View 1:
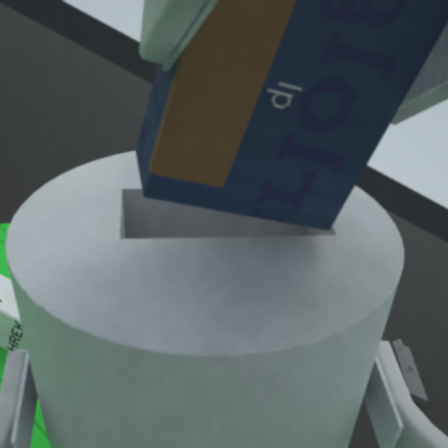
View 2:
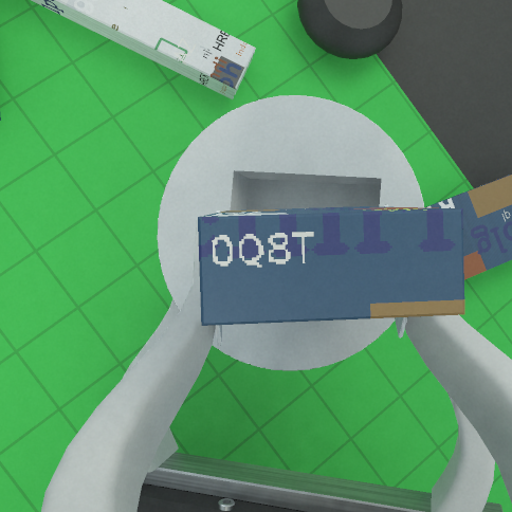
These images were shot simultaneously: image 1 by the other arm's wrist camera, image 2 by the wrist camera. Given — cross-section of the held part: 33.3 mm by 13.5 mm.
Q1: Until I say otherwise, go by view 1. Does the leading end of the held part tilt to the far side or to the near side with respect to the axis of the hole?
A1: far side
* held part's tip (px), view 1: (232, 193)
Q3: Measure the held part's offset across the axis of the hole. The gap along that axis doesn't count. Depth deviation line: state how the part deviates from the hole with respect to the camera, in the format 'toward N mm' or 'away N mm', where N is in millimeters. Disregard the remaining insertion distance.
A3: toward 6.8 mm
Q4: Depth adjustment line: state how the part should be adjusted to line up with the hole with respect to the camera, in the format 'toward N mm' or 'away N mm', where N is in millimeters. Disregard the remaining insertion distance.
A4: away 6.8 mm
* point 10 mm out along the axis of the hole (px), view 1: (226, 159)
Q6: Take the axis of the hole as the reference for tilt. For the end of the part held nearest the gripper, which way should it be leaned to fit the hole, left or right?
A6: left
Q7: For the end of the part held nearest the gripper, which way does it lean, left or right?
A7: right
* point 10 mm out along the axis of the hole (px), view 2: (294, 206)
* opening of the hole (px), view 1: (223, 210)
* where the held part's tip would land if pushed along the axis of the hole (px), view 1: (230, 229)
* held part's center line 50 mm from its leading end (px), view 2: (315, 252)
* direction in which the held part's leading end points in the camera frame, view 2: [-0.06, -0.02, 1.00]
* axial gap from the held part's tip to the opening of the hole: 7.1 mm
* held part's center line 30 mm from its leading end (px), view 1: (308, 5)
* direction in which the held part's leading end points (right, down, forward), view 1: [-0.30, 0.65, 0.70]
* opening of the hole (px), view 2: (302, 210)
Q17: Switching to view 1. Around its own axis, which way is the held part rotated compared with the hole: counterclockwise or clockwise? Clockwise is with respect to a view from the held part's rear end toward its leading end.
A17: counterclockwise
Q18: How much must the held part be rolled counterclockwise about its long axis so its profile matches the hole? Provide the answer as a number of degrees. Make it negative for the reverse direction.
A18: -6
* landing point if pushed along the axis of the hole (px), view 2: (302, 237)
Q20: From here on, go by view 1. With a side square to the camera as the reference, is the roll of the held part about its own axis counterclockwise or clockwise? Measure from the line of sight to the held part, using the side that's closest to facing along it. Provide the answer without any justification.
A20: counterclockwise
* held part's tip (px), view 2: (296, 236)
